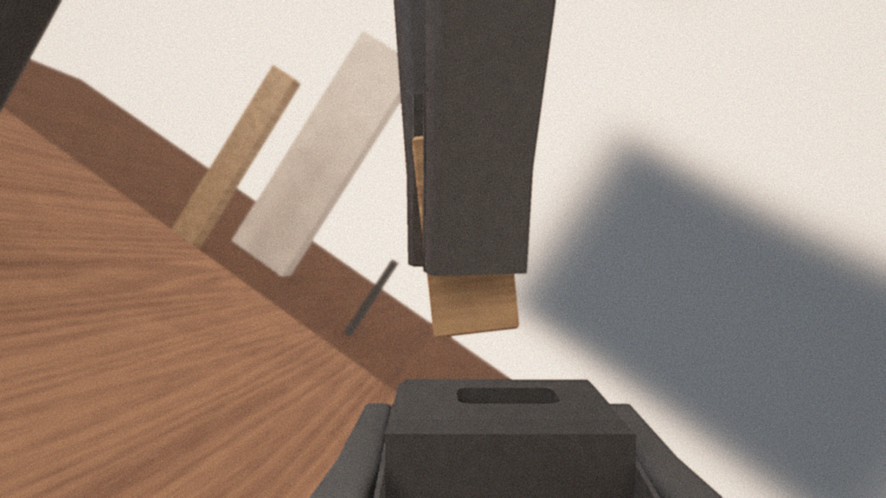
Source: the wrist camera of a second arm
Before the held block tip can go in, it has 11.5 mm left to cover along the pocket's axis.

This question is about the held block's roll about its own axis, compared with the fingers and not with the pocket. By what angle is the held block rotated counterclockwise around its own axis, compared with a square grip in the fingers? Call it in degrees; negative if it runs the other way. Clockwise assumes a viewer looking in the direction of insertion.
-12
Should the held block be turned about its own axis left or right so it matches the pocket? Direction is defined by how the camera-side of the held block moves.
left
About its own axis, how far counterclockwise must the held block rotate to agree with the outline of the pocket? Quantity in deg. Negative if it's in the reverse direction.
-3
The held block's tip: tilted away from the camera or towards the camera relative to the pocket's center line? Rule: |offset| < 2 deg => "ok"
ok
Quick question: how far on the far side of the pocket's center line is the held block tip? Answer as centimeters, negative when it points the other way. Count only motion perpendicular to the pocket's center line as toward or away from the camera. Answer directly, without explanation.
-0.16
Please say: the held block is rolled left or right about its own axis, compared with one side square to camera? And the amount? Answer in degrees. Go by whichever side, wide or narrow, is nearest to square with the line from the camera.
5 deg right
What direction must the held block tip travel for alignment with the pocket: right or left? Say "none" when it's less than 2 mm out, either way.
right
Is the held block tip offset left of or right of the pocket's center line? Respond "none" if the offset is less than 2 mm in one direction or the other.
left
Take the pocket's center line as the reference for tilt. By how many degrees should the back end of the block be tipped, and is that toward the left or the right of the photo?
6°, toward the right.
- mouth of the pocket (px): (506, 395)
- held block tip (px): (475, 330)
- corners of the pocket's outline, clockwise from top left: (456, 387), (552, 387), (561, 403), (457, 403)
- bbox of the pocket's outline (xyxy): [456, 387, 561, 403]
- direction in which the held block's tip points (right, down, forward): [0.11, 0.99, 0.09]
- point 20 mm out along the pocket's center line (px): (507, 279)
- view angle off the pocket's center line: 71 deg
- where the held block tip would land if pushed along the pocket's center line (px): (475, 397)
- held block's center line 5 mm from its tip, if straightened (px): (475, 301)
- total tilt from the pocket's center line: 6 deg
